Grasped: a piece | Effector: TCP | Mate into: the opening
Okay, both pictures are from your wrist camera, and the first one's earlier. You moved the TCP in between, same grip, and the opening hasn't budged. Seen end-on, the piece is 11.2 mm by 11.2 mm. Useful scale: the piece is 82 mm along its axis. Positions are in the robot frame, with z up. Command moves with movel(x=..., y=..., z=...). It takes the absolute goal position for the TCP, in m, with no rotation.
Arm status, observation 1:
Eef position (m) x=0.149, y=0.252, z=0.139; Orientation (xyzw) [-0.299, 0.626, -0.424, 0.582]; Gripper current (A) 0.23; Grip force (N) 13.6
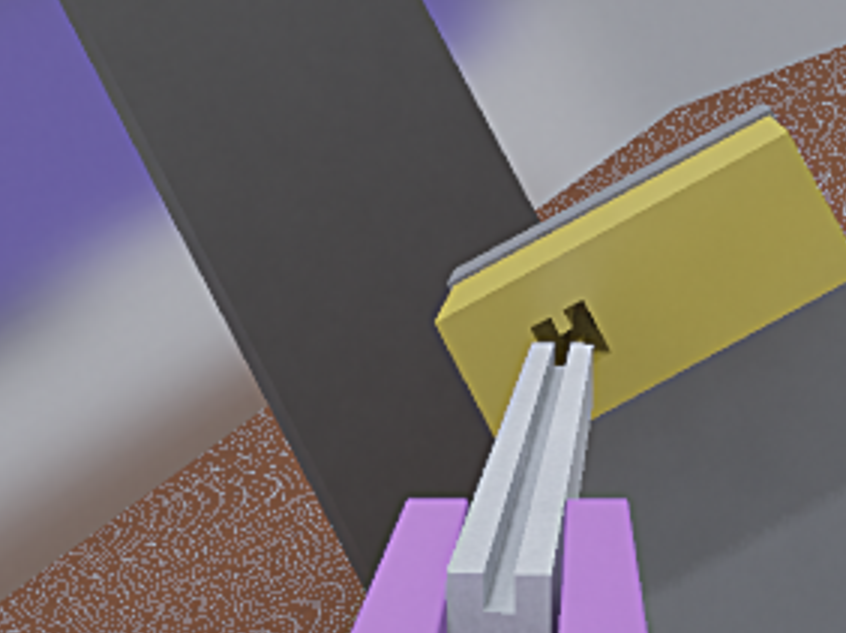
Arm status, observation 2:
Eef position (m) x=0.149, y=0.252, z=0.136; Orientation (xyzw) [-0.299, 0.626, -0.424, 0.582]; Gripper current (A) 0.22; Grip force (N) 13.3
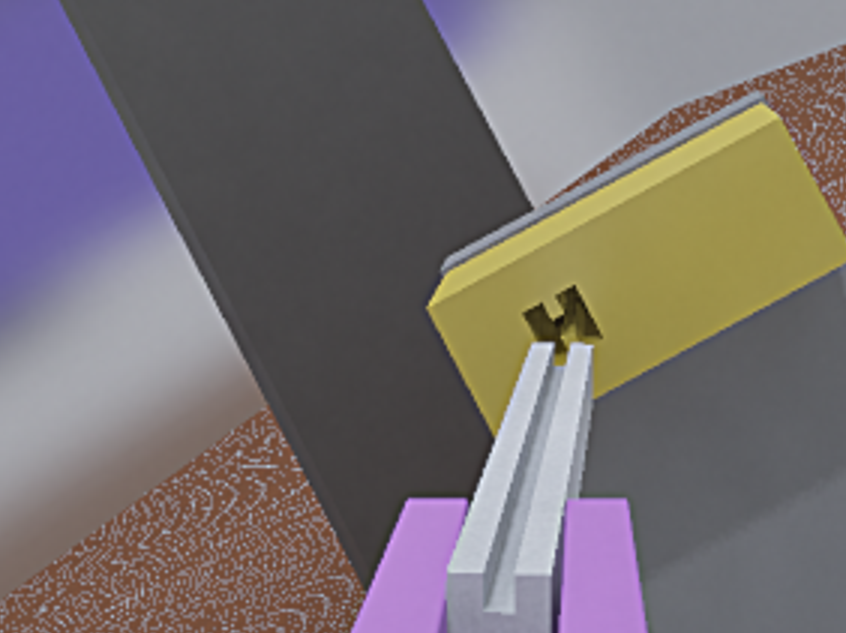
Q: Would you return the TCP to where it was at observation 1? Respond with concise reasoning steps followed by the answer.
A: Now at x=0.149, y=0.252, z=0.136
Move by x=0.000, y=0.000, z=0.003
x: 0.149 + 0.000 = 0.149
y: 0.252 + 0.000 = 0.252
z: 0.136 + 0.003 = 0.139
So: movel(x=0.149, y=0.252, z=0.139)

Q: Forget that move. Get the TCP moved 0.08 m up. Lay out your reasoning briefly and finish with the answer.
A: Now at x=0.149, y=0.252, z=0.136
Move by x=0.000, y=0.000, z=0.080
x: 0.149 + 0.000 = 0.149
y: 0.252 + 0.000 = 0.252
z: 0.136 + 0.080 = 0.216
So: movel(x=0.149, y=0.252, z=0.216)
